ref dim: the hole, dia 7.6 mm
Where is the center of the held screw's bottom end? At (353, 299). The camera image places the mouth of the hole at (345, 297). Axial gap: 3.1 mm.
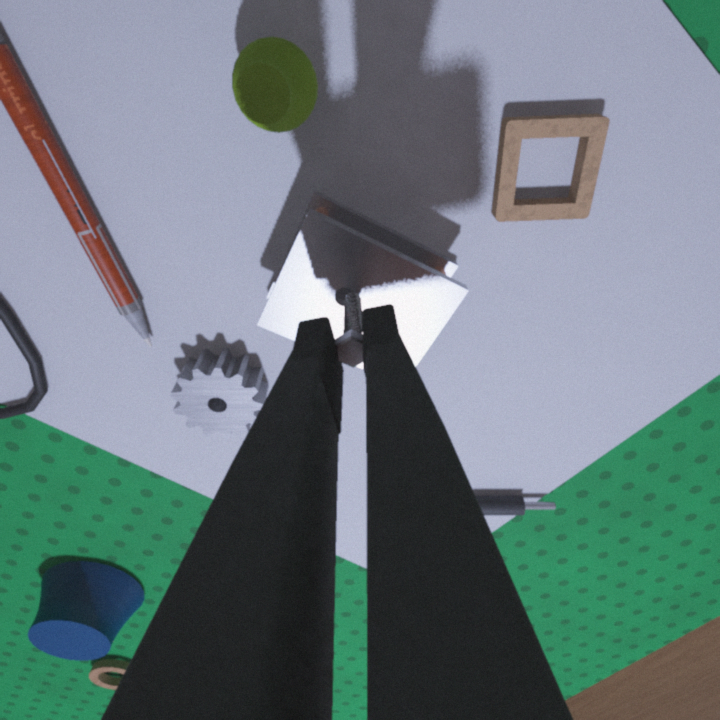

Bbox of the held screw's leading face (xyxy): [344, 292, 361, 307]
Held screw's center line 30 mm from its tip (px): (352, 344)
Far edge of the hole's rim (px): (344, 306)
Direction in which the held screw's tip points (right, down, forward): [-0.01, -0.52, 0.86]
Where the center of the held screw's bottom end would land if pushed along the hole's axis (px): (353, 295)
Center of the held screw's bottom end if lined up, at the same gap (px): (344, 301)
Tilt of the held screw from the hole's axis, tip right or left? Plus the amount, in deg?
Left, 0.2°
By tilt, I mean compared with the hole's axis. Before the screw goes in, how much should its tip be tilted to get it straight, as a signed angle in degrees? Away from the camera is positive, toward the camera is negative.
-1.8°
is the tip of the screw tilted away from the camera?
yes
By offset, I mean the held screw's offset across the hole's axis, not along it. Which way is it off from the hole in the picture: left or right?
Right
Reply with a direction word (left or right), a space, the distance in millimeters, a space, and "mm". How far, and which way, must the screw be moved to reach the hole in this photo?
left 2.8 mm
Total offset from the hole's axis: 2.9 mm
